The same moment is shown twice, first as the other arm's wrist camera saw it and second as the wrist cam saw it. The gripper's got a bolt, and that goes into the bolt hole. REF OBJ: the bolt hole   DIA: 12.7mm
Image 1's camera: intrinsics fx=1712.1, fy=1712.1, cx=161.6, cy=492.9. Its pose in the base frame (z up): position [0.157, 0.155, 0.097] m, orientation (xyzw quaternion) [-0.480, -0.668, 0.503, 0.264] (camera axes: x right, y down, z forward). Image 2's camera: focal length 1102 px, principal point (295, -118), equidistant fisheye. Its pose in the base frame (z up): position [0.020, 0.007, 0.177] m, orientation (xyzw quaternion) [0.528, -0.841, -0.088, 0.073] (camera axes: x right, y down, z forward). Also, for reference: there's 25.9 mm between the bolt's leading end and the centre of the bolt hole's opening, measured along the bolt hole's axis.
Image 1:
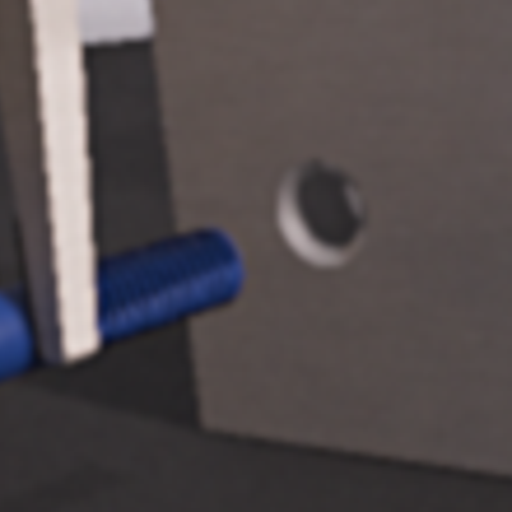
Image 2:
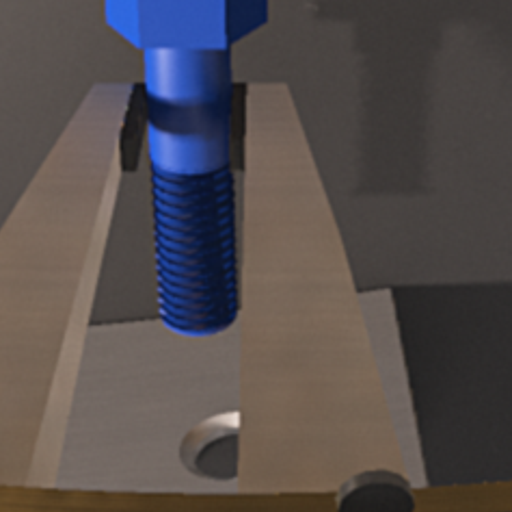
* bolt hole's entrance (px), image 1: (321, 212)
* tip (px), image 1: (217, 265)
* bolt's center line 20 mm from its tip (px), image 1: (110, 300)
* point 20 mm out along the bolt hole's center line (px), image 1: (241, 245)
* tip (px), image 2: (199, 314)
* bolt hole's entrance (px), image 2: (229, 445)
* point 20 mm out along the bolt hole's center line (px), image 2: (206, 350)
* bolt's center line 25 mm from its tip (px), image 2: (192, 171)
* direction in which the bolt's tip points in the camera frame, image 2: [0.00, 0.97, 0.24]
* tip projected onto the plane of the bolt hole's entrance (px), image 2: (230, 439)
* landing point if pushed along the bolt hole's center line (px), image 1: (322, 221)

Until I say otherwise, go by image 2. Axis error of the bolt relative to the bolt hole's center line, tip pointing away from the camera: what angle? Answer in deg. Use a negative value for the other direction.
2

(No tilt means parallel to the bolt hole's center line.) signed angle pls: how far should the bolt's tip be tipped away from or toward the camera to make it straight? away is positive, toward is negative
-2°

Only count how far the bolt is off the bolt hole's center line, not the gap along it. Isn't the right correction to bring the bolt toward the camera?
Yes

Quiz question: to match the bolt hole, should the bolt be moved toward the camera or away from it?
Toward it

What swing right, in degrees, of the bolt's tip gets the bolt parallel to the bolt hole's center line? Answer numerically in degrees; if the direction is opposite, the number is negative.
8
